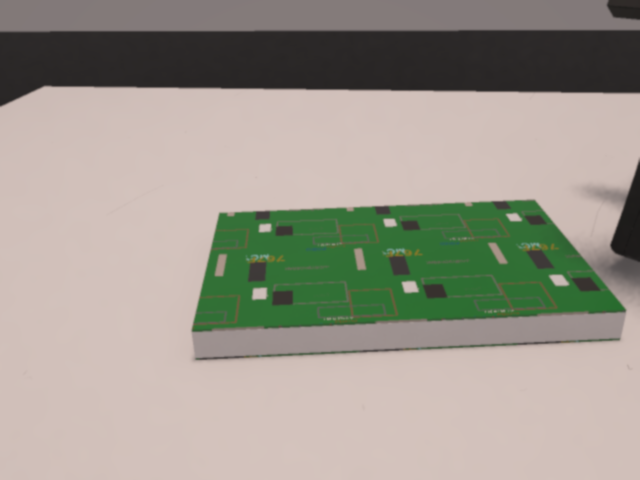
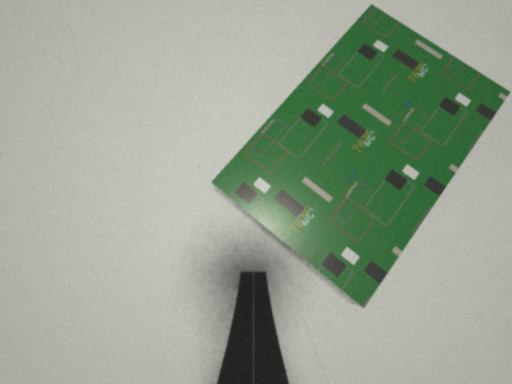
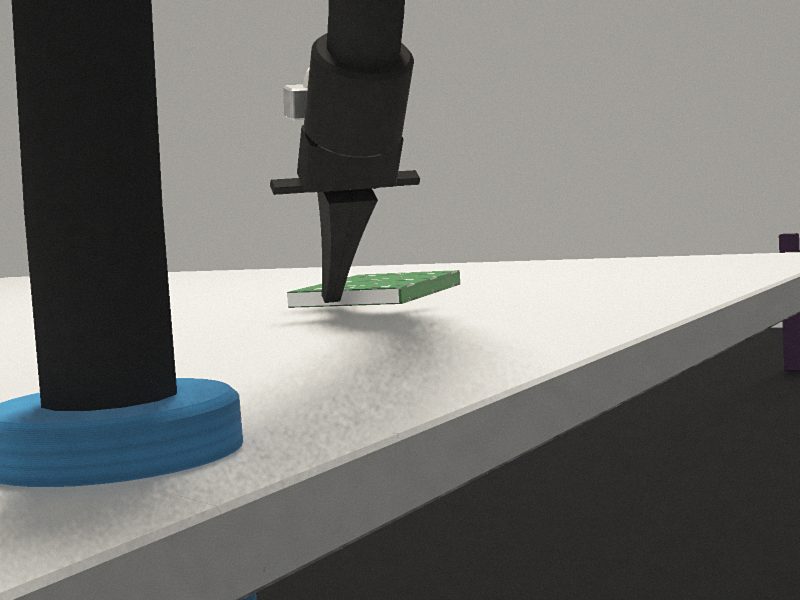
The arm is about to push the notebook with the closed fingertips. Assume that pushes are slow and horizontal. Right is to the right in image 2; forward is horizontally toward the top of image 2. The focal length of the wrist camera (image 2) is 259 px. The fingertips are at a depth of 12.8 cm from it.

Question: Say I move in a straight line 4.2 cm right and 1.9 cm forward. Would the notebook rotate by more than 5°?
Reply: Yes.

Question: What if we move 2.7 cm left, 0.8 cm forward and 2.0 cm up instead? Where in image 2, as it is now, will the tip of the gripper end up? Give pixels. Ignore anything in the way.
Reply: [188, 261]

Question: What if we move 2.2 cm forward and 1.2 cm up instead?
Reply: [253, 229]
